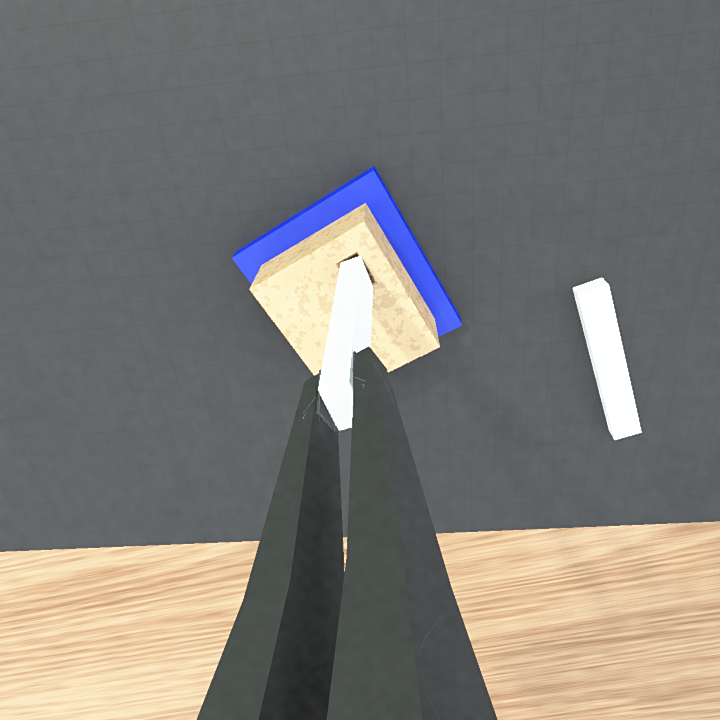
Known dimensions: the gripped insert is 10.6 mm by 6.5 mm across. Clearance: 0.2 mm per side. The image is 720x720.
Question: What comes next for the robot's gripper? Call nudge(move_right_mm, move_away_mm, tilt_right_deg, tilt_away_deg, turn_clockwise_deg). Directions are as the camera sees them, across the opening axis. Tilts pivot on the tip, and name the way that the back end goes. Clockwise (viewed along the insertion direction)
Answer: nudge(0.0, 0.0, 0, 0, -11)
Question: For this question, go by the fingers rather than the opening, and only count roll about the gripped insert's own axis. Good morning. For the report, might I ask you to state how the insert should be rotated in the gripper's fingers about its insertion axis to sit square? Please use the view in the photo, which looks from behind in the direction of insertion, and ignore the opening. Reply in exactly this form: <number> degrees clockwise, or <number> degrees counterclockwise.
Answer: 11.9 degrees counterclockwise
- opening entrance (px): (356, 273)
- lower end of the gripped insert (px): (356, 274)
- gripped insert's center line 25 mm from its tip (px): (353, 309)
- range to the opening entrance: 17.3 cm
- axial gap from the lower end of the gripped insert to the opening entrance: 0.8 mm
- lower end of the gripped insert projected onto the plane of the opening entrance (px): (357, 273)
